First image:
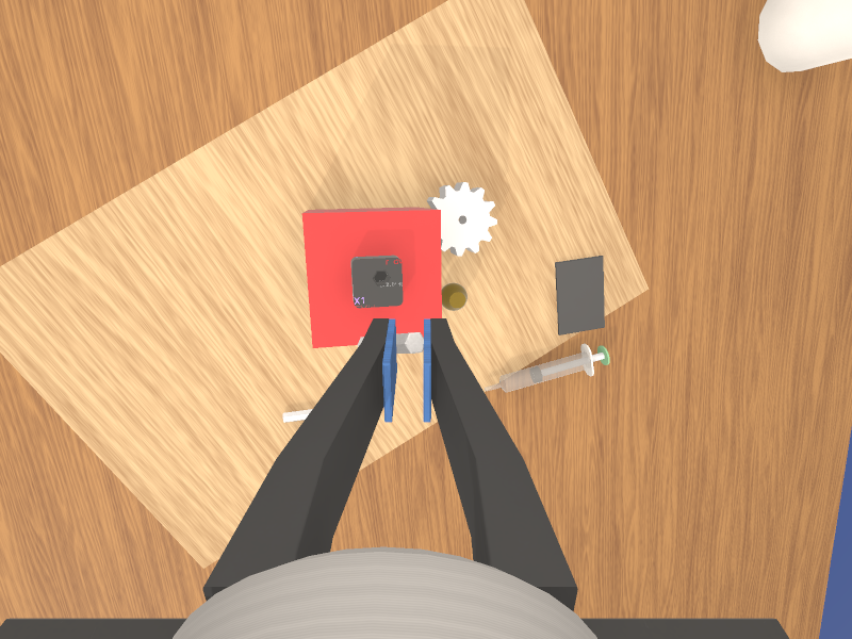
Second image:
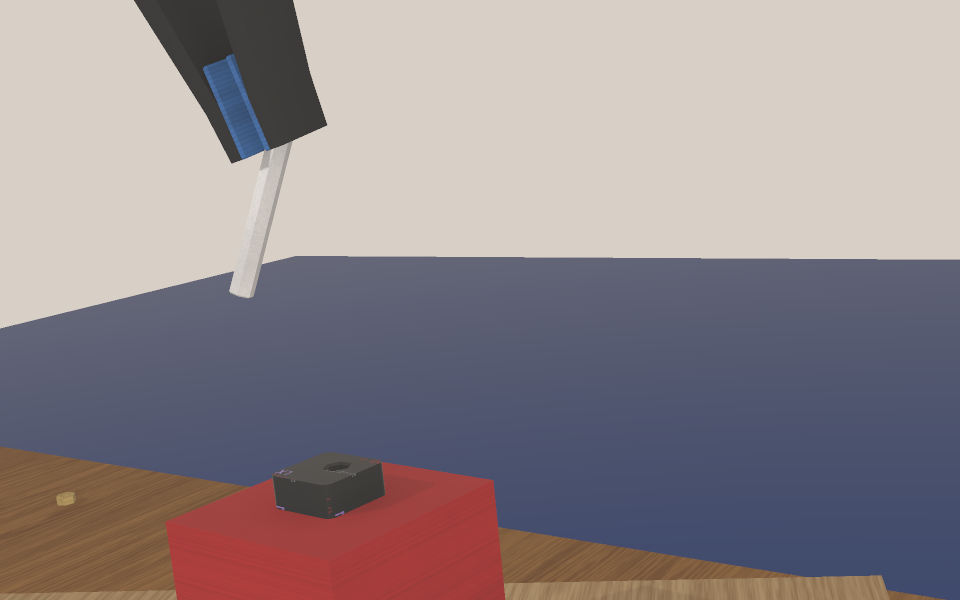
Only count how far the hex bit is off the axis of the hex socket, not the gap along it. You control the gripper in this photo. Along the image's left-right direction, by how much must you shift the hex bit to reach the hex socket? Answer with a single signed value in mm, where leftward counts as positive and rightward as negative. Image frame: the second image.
-24.6 mm

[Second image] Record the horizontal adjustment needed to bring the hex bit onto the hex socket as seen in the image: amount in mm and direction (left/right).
24.6 mm right

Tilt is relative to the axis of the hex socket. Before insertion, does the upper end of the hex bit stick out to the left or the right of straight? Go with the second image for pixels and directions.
right

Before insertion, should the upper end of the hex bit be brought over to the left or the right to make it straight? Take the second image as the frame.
left

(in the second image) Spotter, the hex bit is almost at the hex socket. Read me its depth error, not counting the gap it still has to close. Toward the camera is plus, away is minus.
+2.1 mm
